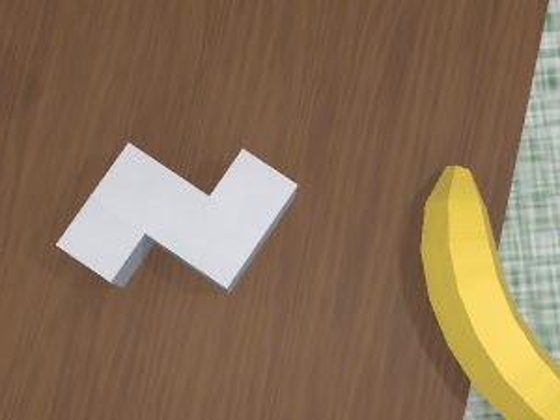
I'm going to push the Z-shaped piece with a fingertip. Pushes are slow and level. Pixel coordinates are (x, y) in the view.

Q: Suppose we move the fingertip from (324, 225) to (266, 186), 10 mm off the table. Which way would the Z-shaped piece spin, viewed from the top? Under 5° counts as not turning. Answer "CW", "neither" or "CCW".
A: CCW
